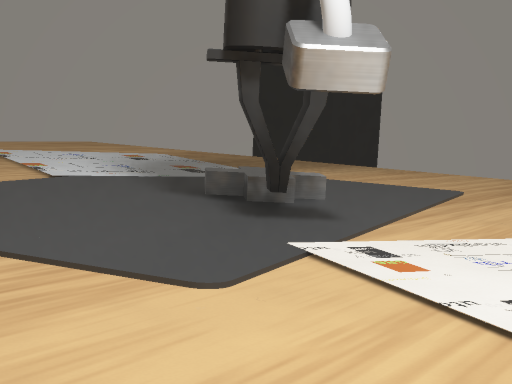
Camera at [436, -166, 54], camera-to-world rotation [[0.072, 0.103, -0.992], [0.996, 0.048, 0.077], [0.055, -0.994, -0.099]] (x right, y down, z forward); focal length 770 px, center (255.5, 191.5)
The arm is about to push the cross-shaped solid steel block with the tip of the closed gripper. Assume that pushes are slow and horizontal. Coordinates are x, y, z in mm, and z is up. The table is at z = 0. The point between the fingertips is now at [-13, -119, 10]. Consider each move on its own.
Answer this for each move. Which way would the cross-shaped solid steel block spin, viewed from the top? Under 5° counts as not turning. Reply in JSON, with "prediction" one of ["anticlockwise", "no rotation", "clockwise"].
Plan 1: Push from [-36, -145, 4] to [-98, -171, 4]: {"prediction": "clockwise"}
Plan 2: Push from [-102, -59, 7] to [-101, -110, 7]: {"prediction": "anticlockwise"}
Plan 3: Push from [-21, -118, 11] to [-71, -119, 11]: {"prediction": "no rotation"}
